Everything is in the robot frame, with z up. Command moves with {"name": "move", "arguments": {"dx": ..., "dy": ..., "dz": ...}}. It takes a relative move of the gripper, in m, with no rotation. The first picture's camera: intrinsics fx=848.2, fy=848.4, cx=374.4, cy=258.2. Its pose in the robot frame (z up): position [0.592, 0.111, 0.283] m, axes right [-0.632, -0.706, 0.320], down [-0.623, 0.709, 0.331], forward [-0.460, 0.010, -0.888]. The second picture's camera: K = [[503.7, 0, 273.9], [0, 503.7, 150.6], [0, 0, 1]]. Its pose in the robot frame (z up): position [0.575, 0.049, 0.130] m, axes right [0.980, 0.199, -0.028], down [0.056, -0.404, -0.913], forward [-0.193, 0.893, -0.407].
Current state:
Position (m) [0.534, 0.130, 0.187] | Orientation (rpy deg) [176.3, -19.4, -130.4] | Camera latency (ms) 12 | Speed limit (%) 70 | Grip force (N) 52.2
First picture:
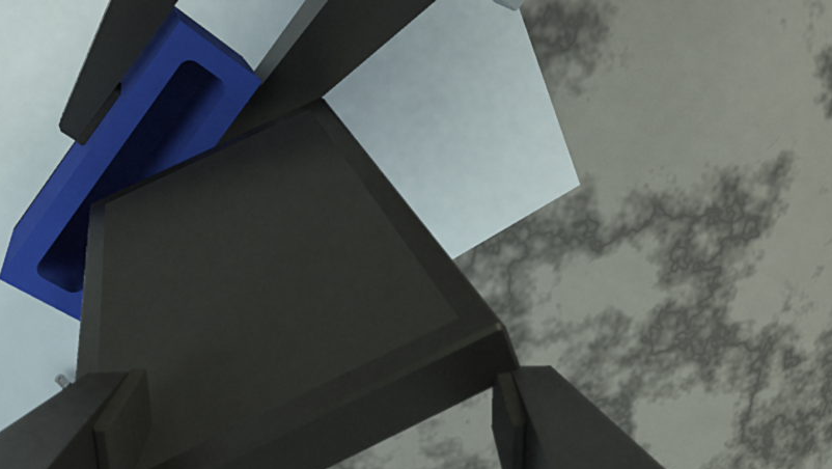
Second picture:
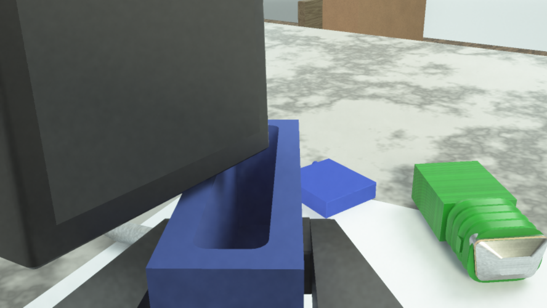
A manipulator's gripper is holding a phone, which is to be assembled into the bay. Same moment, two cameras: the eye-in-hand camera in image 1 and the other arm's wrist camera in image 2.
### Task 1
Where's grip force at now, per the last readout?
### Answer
52.2 N

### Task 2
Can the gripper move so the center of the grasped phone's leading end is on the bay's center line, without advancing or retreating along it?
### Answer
{"name": "move", "arguments": {"dx": 0.011, "dy": 0.016, "dz": -0.001}}
